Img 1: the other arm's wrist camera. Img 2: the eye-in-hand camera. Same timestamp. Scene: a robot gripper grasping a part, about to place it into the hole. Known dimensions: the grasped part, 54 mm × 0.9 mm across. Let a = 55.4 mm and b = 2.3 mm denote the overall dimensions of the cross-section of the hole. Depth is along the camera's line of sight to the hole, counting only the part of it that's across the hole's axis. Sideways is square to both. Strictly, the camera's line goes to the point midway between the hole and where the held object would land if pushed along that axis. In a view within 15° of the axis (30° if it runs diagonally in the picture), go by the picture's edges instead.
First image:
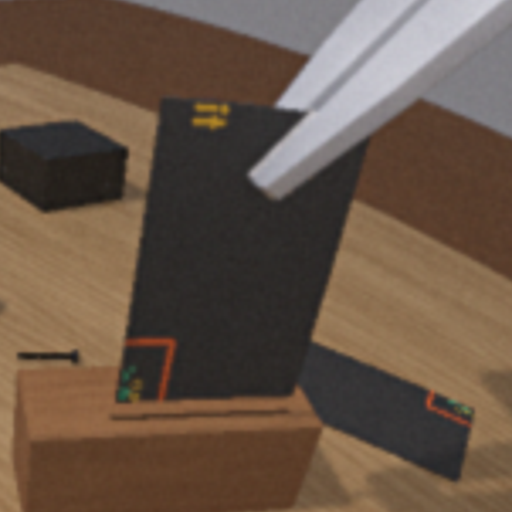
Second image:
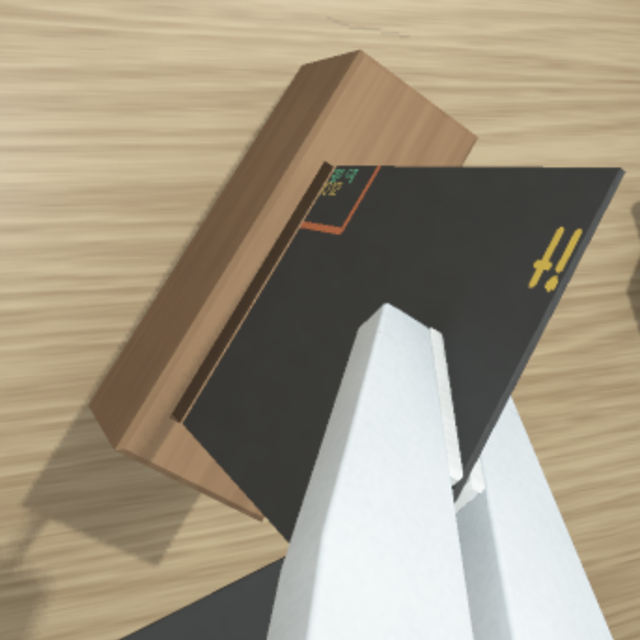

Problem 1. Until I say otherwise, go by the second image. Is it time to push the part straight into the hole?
Yes. It's lined up and straight, so guide it straight in.
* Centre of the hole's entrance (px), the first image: (203, 414)
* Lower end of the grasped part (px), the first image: (207, 399)
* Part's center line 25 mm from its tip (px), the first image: (224, 325)
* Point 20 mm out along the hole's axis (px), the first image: (217, 357)
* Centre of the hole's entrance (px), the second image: (254, 287)
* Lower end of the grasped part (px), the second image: (263, 291)
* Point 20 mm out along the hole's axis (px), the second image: (288, 301)
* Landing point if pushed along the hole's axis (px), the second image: (255, 287)
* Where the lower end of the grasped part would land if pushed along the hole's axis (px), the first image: (203, 414)
